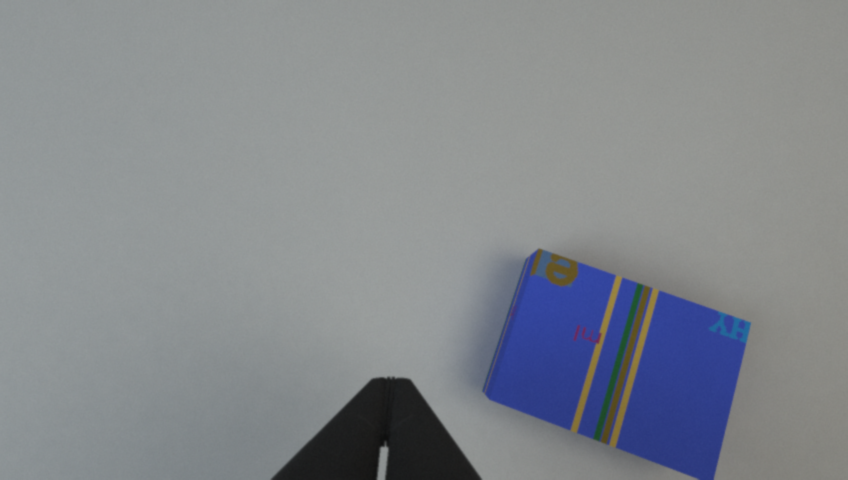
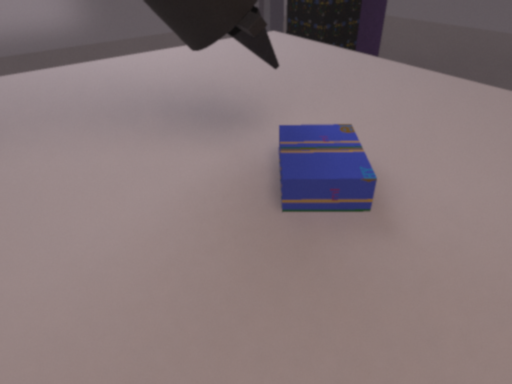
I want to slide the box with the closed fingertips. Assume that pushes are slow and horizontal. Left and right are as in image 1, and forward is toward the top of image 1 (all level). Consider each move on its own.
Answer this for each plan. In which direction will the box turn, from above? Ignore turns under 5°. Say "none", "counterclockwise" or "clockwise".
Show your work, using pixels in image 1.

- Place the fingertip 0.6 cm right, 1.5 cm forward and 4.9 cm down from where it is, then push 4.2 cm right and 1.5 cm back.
Center of mass: [608, 358]
Path: [420, 324] to [543, 370]
Looking along the push, its line passes 1.1 cm right of the center of mass.
Pushing on the right turns it counterclockwise.
Answer: counterclockwise

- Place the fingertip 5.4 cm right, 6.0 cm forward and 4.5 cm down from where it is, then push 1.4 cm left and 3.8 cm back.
Center of mass: [608, 358]
Path: [554, 194] to [518, 302]
Looking along the push, its line passes 3.3 cm right of the center of mass.
Pushing on the right turns it counterclockwise.
Answer: counterclockwise

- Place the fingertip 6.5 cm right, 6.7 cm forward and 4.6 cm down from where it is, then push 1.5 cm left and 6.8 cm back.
Center of mass: [608, 358]
Path: [583, 177] to [551, 371]
Looking along the push, its line passes 1.7 cm right of the center of mass.
Pushing on the right turns it counterclockwise.
Answer: counterclockwise
